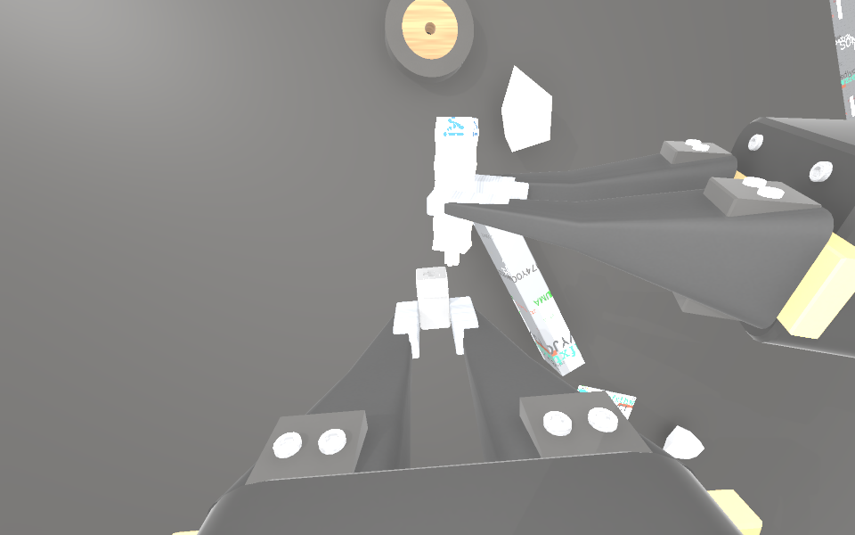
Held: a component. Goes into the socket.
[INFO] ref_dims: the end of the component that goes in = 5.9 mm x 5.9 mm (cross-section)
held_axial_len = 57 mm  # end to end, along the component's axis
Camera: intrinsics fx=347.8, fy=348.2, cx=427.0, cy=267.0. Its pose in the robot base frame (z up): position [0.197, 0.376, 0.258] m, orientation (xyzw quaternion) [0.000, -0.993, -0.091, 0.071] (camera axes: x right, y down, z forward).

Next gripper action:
Swing the component's back end 6° left, pivoting on its leading end. Twist it 22° counterclockwise, as seen from its back end. Shift the component 0.0089 m left and 0.0025 m closer to the camera. Then slide it straight in.

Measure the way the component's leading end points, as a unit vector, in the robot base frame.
[-0.02, 0.98, -0.19]

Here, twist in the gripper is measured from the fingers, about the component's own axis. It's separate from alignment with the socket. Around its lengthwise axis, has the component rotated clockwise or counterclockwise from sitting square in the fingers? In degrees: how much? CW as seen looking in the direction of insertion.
Hard to tell from this view: somewhere between 27° clockwise and 7° counterclockwise. I'd look again from closer, or from another side.

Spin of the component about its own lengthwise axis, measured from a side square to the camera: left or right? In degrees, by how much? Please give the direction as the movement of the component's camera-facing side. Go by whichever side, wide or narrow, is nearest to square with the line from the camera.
Hard to tell from this view: probably between 33° left and 1° right. I'd look again from closer, or from another side.

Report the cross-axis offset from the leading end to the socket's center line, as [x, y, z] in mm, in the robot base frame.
[9.1, 1.3, 0.9]

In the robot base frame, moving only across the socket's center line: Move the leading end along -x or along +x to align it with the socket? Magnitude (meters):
0.0091 m +x

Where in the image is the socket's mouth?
(431, 273)

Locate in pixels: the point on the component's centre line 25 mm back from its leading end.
(454, 205)

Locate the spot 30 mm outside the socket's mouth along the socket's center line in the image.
(425, 202)

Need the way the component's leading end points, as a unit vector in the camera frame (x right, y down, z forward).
[-0.02, 0.93, 0.36]

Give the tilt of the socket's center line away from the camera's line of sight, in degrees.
66

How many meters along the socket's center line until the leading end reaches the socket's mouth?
0.0024 m

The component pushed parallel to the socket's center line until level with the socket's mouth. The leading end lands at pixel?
(451, 269)
